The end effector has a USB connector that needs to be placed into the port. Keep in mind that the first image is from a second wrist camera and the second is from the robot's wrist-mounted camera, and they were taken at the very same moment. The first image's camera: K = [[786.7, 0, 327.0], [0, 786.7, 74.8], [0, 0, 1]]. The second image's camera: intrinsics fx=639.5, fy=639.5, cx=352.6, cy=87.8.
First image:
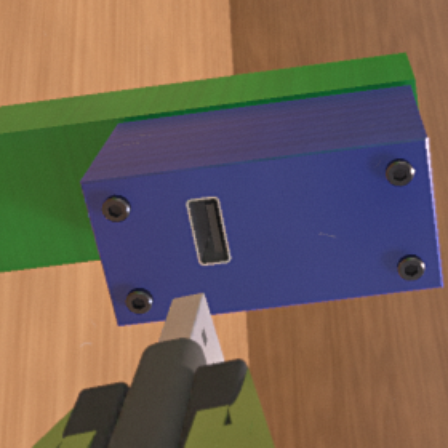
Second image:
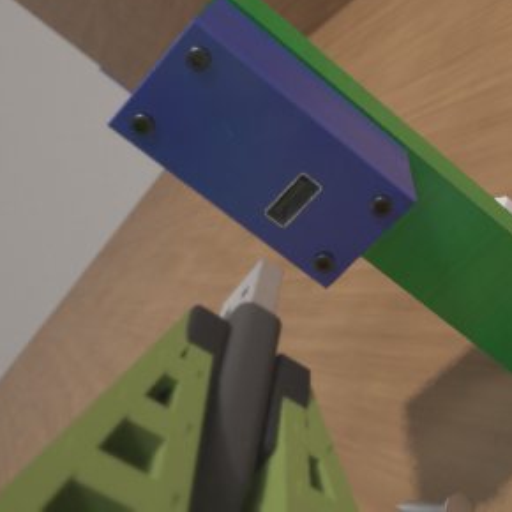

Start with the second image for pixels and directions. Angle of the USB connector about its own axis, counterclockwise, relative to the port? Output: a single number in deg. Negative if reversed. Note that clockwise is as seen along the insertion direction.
5

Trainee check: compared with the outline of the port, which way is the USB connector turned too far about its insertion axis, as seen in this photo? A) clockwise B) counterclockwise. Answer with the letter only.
B

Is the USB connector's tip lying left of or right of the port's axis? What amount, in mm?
Left, 4.0 mm

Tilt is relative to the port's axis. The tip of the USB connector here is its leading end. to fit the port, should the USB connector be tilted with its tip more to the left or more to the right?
left

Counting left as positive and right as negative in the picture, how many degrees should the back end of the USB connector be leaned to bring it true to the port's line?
-2°

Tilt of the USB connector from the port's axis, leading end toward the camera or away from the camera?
Toward

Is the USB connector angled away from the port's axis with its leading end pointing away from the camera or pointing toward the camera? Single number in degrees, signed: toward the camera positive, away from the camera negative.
2
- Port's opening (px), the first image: x=208, y=231
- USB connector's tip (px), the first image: x=199, y=332
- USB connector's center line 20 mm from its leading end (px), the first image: x=172, y=435
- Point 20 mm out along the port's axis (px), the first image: x=191, y=297
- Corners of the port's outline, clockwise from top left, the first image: x=187, y=201, x=216, y=197, x=229, y=260, x=201, y=264
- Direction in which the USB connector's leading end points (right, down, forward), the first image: [0.00, -0.27, 0.96]
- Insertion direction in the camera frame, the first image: [-0.01, -0.32, 0.95]
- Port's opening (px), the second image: x=292, y=200
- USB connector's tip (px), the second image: x=253, y=287
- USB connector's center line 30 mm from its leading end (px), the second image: x=211, y=442
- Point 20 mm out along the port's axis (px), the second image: x=284, y=252
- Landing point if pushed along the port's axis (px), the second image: x=274, y=197
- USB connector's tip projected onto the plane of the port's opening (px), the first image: x=226, y=219
